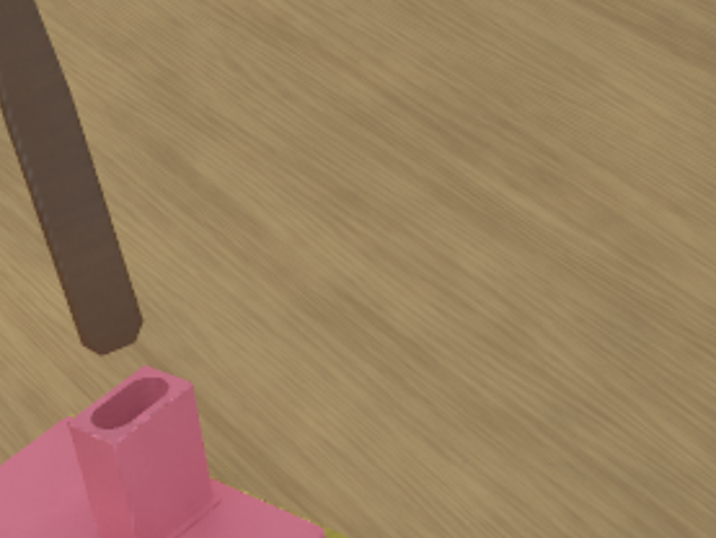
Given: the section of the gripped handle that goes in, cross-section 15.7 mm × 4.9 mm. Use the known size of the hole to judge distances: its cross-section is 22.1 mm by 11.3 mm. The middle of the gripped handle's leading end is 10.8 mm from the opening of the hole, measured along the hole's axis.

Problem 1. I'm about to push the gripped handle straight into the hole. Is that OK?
No. Tilt the gripped handle's tail end 5° right and 13° to the near side, pivoting on its leading end. Turn it 28° counterclockwise, as seen from its tail end. Shift the gripped handle 7.8 mm to the near side. Then push it straight in.
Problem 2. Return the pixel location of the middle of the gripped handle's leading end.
(117, 347)
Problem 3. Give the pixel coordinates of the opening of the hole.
(129, 402)
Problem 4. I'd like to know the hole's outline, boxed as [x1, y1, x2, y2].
[91, 377, 168, 429]
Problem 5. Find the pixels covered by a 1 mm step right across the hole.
4.2
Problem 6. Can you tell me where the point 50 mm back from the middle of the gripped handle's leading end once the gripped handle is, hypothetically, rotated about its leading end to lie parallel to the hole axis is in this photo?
(72, 149)
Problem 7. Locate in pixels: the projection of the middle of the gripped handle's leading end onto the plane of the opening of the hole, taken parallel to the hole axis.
(125, 384)
